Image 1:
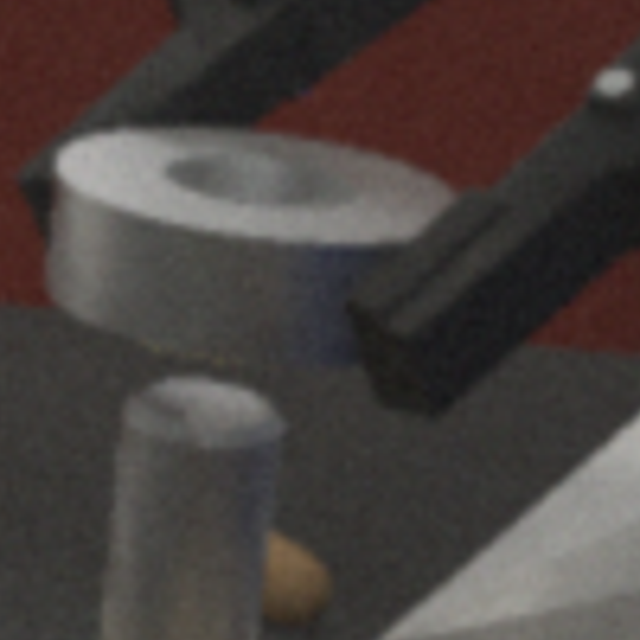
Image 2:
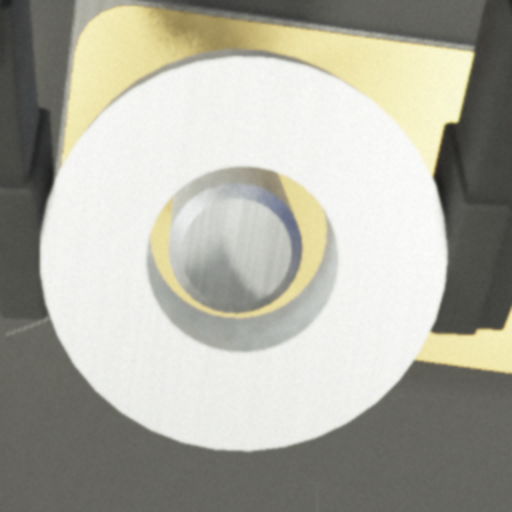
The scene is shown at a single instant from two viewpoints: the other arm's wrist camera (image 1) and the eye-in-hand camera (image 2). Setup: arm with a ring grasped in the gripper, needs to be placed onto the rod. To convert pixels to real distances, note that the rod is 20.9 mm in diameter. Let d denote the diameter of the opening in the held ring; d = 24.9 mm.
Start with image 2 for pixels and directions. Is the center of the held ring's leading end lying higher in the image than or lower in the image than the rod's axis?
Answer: Higher
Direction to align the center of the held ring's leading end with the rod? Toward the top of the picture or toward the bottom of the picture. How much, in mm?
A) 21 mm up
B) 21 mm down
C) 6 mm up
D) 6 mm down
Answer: D
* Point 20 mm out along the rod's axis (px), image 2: [240, 287]
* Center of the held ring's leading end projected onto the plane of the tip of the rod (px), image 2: [234, 214]
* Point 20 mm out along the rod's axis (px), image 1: [221, 255]
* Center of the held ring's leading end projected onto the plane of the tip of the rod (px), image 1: [237, 395]
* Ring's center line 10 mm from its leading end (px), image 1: [256, 226]
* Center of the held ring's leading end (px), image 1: [248, 300]
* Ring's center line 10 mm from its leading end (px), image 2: [240, 249]
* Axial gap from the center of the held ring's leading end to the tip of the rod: 13 mm
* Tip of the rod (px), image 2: [236, 252]
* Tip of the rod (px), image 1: [205, 403]
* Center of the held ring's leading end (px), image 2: [237, 233]
